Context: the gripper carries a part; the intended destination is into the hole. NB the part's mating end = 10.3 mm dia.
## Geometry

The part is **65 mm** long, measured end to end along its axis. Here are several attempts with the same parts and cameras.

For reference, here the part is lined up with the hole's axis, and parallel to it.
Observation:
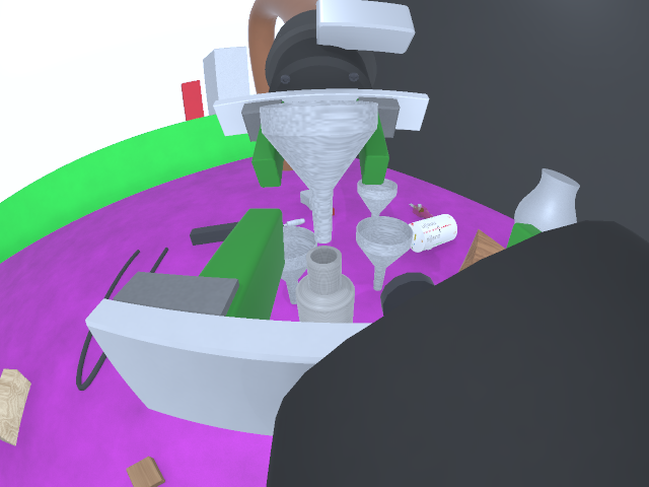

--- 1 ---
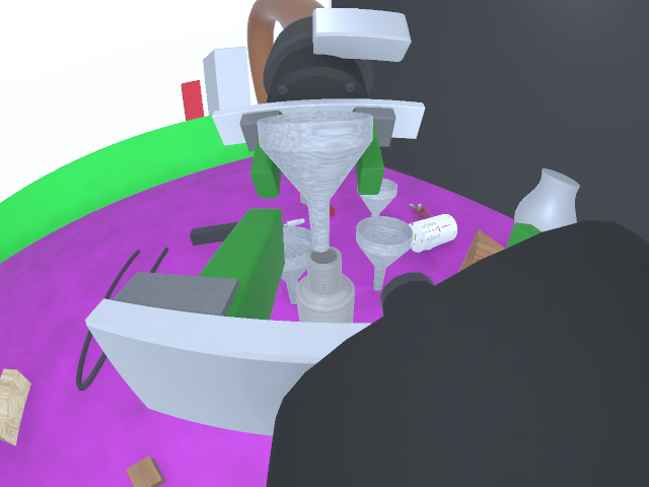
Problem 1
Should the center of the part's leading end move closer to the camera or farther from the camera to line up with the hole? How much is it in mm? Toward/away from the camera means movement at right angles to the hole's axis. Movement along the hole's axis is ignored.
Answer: closer, 0.7 mm
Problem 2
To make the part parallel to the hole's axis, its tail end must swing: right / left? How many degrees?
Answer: 0 deg
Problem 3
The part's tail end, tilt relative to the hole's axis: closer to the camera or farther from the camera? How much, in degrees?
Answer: 0 deg
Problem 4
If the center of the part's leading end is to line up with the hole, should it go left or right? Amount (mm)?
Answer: right, 1.4 mm
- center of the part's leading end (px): (320, 247)
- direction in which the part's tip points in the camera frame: [0.03, 0.82, 0.58]
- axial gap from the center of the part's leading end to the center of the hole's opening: 4.6 mm

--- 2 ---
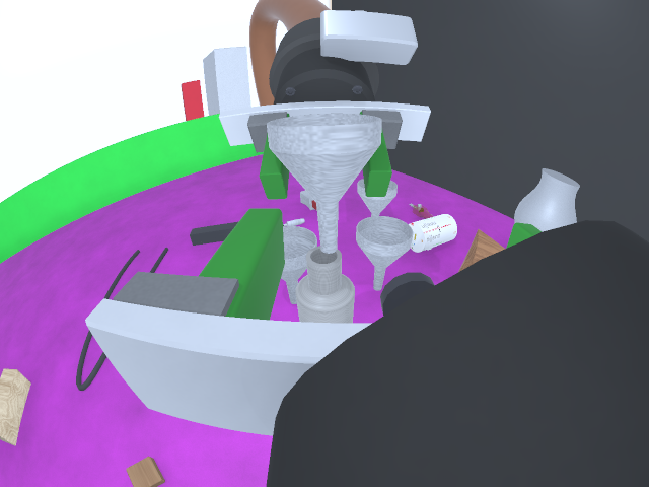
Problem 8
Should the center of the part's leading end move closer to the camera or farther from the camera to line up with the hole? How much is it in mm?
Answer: closer, 1.3 mm
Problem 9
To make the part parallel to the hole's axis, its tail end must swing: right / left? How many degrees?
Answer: right, 1 deg
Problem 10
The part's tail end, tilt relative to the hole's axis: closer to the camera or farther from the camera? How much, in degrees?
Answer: 0 deg
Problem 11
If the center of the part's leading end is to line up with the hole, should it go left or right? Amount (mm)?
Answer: left, 2.8 mm
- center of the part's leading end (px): (329, 248)
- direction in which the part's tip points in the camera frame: [0.04, 0.82, 0.58]
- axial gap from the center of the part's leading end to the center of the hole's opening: 3.3 mm

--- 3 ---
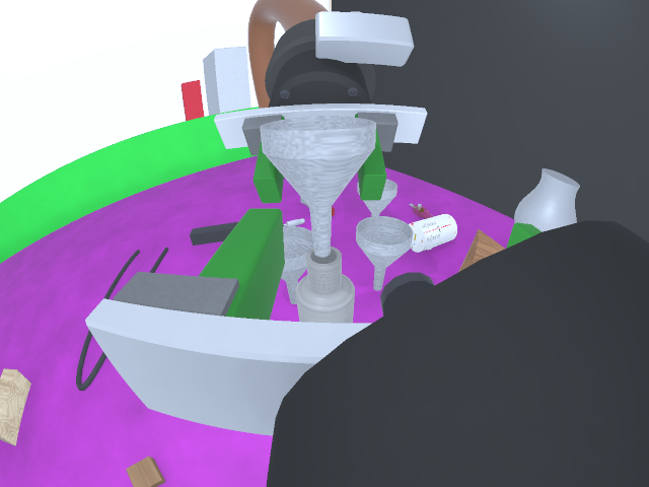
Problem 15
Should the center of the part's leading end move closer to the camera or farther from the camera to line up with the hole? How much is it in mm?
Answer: closer, 0.1 mm
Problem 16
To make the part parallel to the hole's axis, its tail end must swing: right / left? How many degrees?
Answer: 0 deg
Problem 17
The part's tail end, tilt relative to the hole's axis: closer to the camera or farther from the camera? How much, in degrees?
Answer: 0 deg
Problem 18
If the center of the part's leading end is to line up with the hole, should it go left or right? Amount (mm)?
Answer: right, 0.8 mm
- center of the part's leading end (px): (322, 252)
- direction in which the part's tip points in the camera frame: [0.02, 0.82, 0.58]
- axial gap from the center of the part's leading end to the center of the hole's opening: 2.1 mm

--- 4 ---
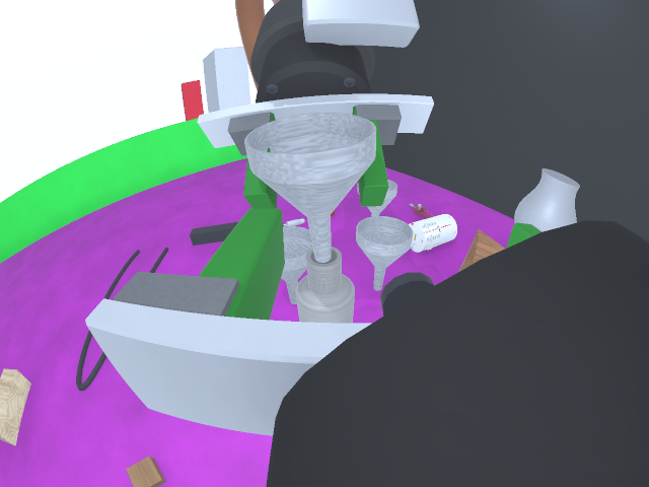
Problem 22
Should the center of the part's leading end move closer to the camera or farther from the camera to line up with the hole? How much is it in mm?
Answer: farther, 4.0 mm
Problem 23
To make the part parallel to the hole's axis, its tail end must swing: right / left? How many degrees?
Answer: right, 3 deg
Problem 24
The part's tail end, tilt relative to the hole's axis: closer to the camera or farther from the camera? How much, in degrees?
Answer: closer, 9 deg
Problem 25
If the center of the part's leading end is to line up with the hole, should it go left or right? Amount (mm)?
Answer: right, 0.4 mm
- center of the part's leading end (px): (323, 256)
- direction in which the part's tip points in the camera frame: [0.07, 0.71, 0.70]
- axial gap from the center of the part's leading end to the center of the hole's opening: 2.2 mm

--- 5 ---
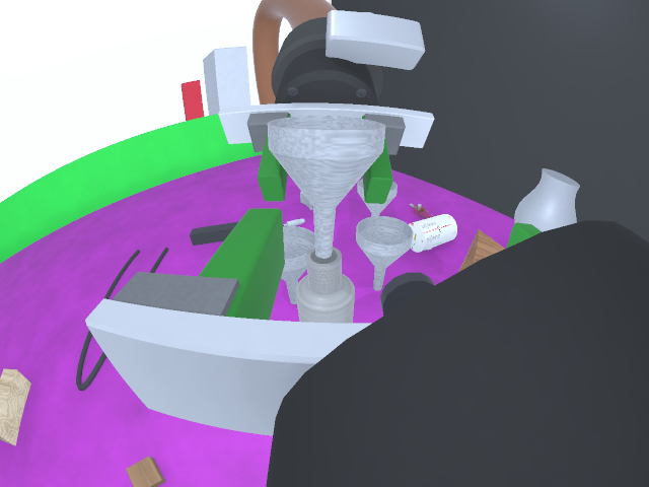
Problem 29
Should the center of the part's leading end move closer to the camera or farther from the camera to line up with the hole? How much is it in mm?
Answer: farther, 1.6 mm
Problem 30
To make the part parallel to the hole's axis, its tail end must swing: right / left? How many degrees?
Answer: left, 3 deg
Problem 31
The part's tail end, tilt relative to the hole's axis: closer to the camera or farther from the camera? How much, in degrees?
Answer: 0 deg
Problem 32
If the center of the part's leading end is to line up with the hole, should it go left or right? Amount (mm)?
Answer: right, 0.1 mm
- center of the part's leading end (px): (323, 253)
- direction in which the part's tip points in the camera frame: [-0.02, 0.82, 0.58]
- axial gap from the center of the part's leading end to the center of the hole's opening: 2.4 mm

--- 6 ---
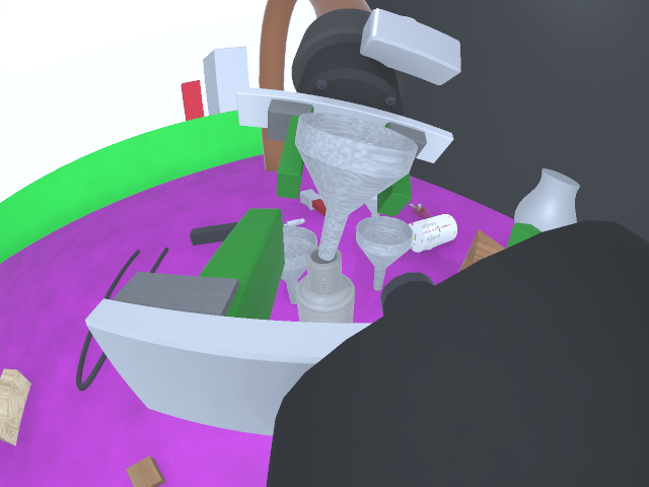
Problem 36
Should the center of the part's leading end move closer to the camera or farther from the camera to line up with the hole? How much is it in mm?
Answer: farther, 2.3 mm
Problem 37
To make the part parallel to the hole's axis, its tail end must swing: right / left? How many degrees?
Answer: left, 13 deg
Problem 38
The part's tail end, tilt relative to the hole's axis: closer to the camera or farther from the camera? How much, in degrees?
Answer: closer, 5 deg
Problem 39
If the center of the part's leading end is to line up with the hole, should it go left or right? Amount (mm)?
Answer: left, 1.2 mm
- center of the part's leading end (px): (326, 255)
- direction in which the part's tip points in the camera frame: [-0.20, 0.76, 0.62]
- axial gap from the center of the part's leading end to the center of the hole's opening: 2.0 mm
